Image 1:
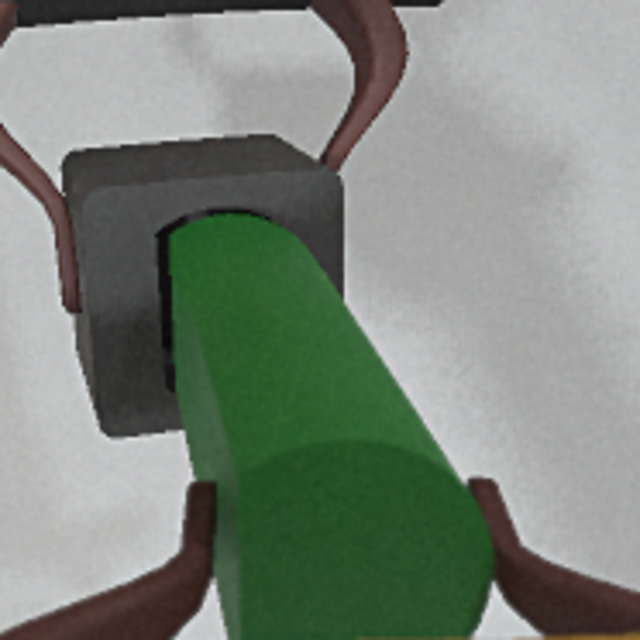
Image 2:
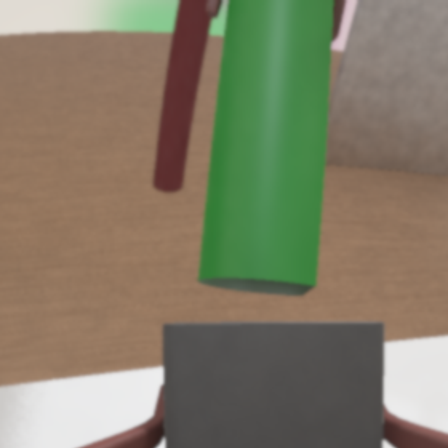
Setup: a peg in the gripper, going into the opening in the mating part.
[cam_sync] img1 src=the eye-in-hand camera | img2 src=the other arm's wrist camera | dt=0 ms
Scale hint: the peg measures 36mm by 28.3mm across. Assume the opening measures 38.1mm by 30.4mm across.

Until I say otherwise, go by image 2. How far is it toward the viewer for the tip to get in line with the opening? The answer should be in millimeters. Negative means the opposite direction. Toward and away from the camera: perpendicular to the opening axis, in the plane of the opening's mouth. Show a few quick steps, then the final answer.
Image 2: tip at (268, 287), opening at (268, 323)
Image 1: tip at (229, 310), opening at (219, 306)
Let g be the gap along the axis, d the offset away from image 2's camera, and s the offset to the right in image 2
s ≈ 0.2 mm
In image 2 it looks 9.1 mm out along the axis: 1.0 g - 0.02 d = 9.1
In image 1 it looks 1.7 mm out along the axis: 0.36 g + 0.76 d - 0.54 s = 1.7
Solving: g = 9.1 mm, d = -1.9 mm
Answer: -1.9

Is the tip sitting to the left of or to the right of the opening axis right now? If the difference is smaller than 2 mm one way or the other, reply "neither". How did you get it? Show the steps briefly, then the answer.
Tip at (268, 287), opening at (268, 323)
Gap along the axis ≈ 9.1 mm
Pushed straight in, it lands at (268, 323)
Its miss has a component of 0.6 px to the right
Scale that way ≈ 3.92 px/mm
Offset = 0.6 / 3.92 = 0.2 mm
Answer: neither

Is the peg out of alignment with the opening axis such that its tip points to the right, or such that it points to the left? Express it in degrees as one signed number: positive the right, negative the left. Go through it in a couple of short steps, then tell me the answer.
Tip at (268, 287)
50 mm back along its center line: (283, 106)
If it were straight, that would be at (264, 104)
The difference has a component of 18.4 px to the right
At about 3.76 px/mm, that's 18.4 / 3.76 = 4.9 mm
Its tail end leans asin(4.9 / 50) = 6° that way, so its tip points to the left
Answer: -6
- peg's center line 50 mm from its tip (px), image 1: (270, 420)
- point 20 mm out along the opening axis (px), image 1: (243, 339)
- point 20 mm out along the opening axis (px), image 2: (267, 246)
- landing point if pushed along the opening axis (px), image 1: (219, 296)
